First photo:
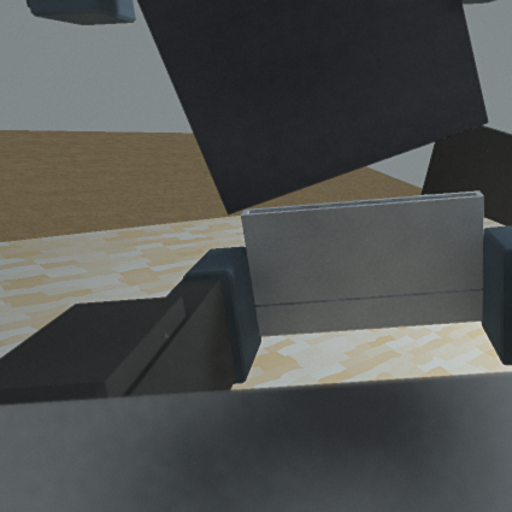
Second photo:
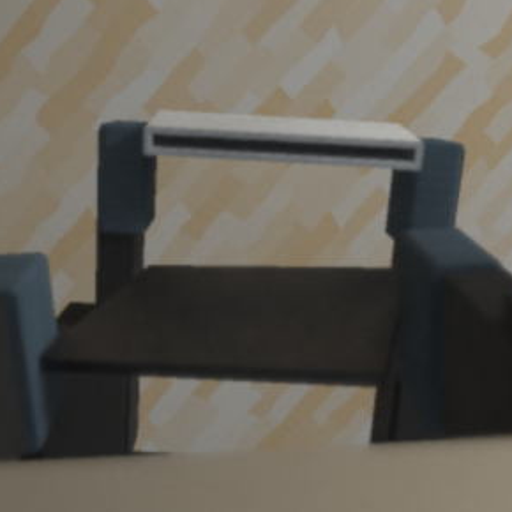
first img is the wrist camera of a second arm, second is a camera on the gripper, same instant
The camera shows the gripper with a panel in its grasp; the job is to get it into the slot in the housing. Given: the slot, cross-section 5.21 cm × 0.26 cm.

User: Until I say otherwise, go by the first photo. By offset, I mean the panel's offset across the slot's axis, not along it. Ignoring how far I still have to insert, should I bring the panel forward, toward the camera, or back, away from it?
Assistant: I should bring it back.
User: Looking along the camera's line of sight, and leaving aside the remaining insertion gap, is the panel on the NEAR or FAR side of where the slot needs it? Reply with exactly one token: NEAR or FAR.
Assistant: NEAR
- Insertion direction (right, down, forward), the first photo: [0.08, 0.91, 0.40]
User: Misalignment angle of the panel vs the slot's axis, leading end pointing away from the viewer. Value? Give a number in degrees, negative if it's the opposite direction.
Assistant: 1
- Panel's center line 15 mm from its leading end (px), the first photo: (331, 88)
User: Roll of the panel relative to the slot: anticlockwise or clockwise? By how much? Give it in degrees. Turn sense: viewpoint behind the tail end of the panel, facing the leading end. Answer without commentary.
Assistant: 7° anticlockwise
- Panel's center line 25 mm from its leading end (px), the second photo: (245, 311)
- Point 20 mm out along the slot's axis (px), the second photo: (287, 164)
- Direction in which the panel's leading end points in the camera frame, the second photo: [0.28, -0.38, 0.88]
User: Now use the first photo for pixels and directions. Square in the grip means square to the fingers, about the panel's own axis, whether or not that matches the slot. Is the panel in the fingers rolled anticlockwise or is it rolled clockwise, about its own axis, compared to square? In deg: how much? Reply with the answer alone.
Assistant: 0°
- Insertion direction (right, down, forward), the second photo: [0.05, -0.38, 0.92]
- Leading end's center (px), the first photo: (356, 168)
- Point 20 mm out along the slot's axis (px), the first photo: (354, 112)
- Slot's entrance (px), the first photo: (361, 203)
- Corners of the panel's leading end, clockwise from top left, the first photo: (229, 212), (484, 122), (488, 123), (228, 215)
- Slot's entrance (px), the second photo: (282, 148)
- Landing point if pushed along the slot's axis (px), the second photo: (273, 255)
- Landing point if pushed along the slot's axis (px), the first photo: (361, 230)
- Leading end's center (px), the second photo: (274, 271)
